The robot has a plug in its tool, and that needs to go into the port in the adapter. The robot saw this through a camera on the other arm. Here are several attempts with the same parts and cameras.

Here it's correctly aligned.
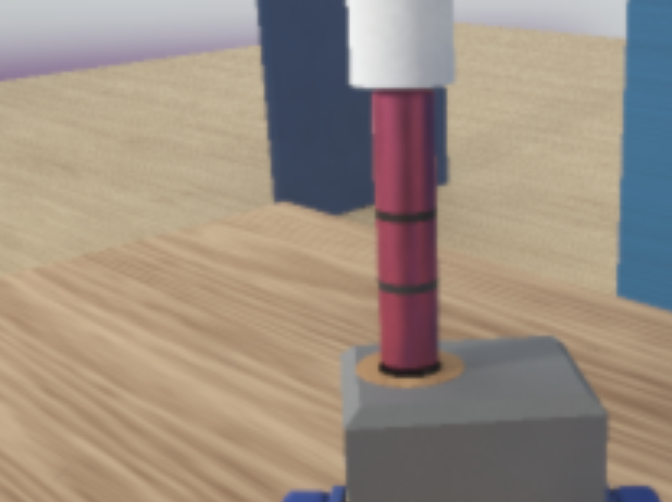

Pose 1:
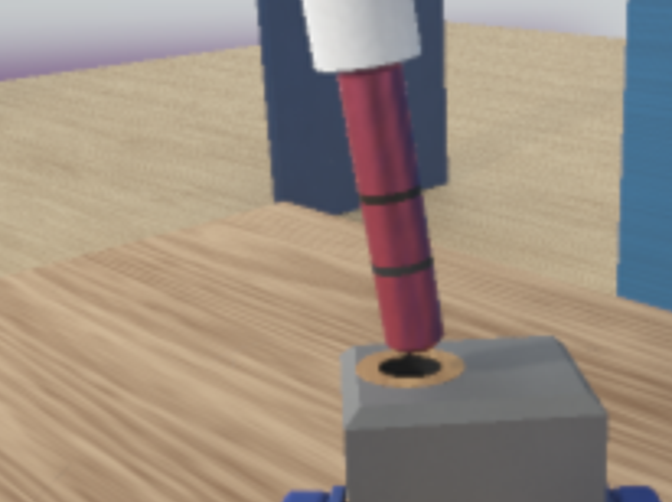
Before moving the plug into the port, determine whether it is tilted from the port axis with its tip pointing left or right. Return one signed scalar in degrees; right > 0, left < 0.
7.6
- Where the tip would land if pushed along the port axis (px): (416, 371)

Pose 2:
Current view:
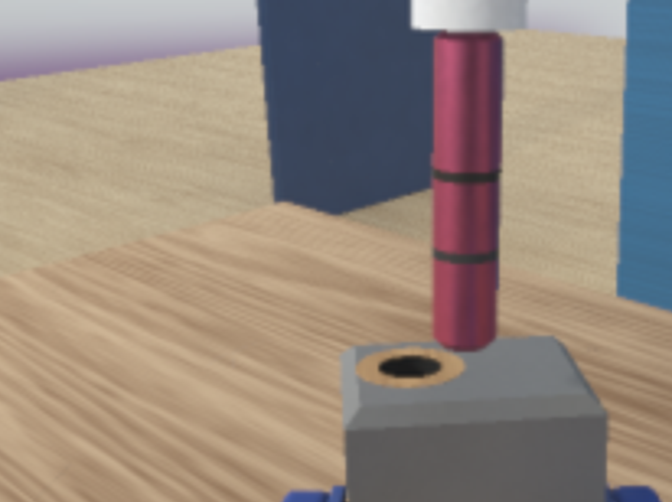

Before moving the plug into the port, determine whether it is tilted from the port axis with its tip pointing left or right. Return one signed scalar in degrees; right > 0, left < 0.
-1.3
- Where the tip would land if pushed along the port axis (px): (464, 400)

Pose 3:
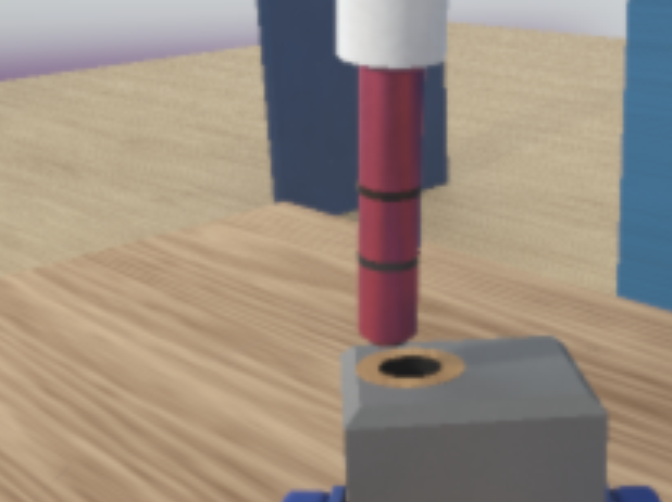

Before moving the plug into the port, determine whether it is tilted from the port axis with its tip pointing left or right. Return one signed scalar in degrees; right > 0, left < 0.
-2.5
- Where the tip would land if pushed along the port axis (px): (388, 367)

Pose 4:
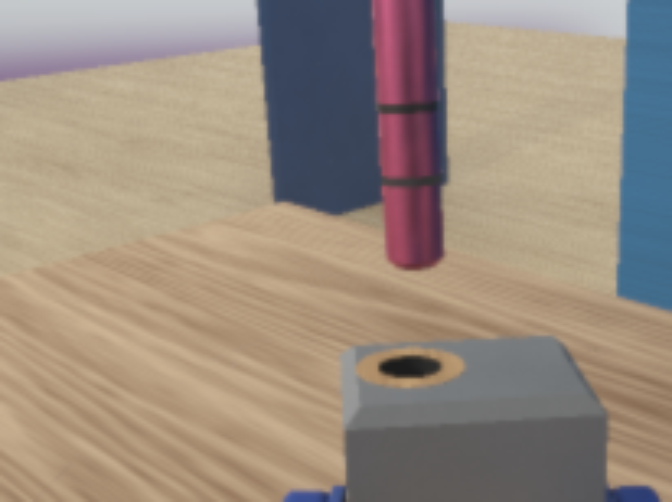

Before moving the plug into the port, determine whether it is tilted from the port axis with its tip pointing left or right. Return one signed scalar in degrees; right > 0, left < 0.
1.4
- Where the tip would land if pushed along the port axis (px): (417, 354)
